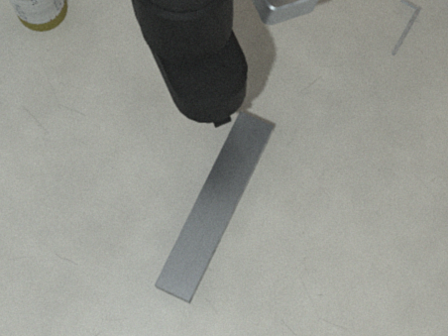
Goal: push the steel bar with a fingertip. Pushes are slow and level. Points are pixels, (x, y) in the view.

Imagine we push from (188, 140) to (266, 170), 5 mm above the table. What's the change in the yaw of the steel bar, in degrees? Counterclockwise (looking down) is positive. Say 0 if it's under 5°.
-31

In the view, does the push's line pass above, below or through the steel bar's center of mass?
Above it

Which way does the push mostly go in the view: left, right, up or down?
right
